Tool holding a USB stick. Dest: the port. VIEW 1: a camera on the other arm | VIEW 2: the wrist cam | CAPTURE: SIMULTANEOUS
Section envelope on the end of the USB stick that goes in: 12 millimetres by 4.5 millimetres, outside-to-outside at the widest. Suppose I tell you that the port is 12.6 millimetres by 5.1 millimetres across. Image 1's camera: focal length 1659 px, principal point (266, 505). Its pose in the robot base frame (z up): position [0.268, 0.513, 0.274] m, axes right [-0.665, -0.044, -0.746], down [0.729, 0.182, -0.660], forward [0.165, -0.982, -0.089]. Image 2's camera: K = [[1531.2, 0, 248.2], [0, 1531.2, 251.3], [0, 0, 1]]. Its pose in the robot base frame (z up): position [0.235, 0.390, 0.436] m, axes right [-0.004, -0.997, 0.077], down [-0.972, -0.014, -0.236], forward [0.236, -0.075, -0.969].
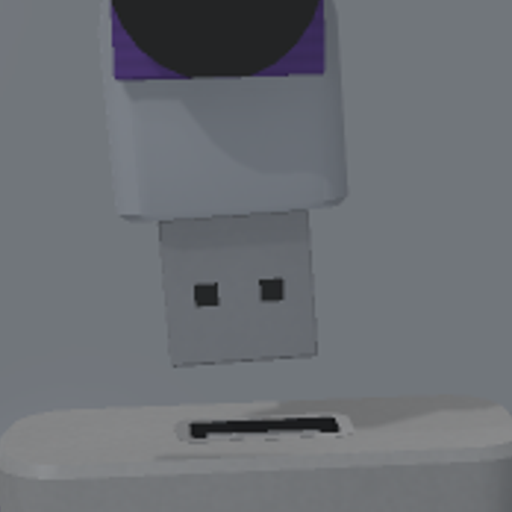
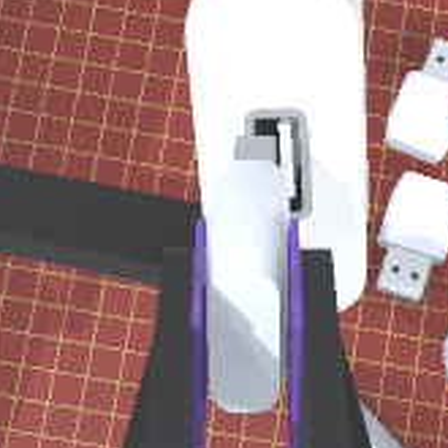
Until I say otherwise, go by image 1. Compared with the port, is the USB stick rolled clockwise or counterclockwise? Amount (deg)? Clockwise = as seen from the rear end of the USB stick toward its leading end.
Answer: 3° clockwise
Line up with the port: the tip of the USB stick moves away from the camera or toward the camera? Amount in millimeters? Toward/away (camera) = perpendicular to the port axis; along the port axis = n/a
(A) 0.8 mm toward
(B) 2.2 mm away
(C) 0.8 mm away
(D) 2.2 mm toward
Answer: B
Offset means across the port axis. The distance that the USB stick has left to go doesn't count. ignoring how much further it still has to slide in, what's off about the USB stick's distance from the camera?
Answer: it's too close
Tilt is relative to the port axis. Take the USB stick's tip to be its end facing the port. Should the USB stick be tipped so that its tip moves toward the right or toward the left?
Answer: Its tip should move toward the left.
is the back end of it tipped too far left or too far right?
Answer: left
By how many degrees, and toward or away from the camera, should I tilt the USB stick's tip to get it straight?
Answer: 2 degrees, away from the camera.
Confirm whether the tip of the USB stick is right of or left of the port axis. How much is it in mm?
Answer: 1.5 mm left
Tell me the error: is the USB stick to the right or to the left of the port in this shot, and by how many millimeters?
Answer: To the left, 1.5 millimeters
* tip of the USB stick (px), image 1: (244, 357)
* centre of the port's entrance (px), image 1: (264, 427)
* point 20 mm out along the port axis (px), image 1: (258, 190)
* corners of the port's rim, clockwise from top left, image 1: (188, 423), (334, 417), (341, 432), (190, 439)
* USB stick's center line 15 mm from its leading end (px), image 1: (230, 172)
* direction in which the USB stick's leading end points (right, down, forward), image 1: [0.07, 0.96, 0.27]
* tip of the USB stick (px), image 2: (255, 182)
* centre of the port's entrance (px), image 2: (278, 165)
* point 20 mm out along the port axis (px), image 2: (267, 260)
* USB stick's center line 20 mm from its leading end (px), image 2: (248, 275)
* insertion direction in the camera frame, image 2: [0.08, -0.55, 0.83]
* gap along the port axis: 6.7 mm
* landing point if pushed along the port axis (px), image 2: (259, 153)
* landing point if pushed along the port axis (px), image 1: (246, 435)
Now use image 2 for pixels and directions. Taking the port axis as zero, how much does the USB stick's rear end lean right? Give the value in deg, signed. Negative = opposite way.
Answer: 2
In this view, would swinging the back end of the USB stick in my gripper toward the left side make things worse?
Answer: No
